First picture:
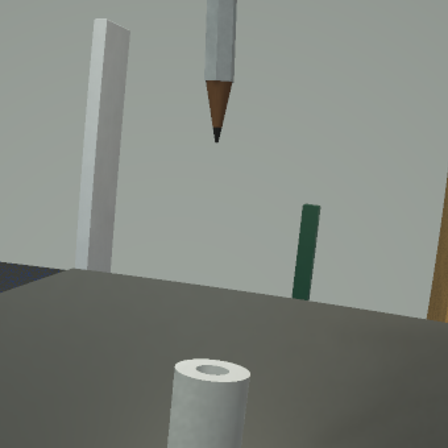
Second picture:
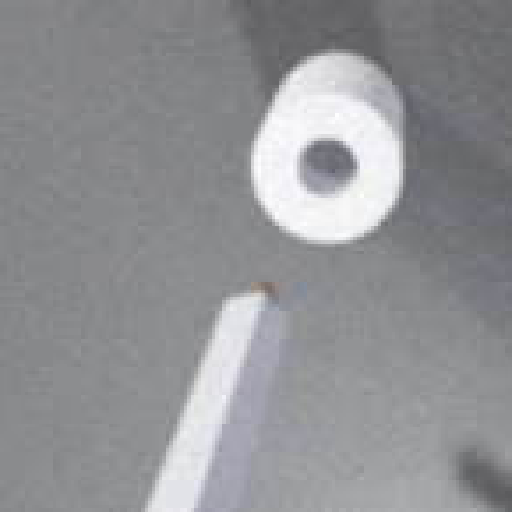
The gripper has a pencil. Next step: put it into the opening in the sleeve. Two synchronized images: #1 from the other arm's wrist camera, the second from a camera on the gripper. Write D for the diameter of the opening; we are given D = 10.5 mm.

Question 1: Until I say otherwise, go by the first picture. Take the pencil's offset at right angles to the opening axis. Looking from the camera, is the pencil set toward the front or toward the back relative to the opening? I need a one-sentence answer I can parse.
It is set toward the back.
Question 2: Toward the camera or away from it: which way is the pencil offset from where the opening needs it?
Away
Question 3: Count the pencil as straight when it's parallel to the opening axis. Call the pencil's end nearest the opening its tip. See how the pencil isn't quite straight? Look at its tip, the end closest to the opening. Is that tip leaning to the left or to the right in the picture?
Right
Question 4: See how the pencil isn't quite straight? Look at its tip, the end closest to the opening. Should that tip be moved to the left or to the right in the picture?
Left
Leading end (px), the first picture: (216, 142)
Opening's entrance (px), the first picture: (212, 370)
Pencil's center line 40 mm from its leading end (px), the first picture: (221, 10)
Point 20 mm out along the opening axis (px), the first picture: (219, 306)
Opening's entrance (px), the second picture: (327, 168)
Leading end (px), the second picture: (267, 285)
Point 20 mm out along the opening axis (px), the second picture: (321, 191)
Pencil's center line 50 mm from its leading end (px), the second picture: (226, 411)
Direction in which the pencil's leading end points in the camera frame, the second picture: [0.00, -0.38, 0.92]
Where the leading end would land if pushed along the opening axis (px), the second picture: (297, 189)
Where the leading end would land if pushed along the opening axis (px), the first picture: (194, 366)
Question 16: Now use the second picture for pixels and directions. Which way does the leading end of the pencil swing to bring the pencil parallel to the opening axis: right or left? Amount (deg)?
Left, 1.2°
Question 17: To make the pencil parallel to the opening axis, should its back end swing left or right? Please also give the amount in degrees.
Right, 1.2°
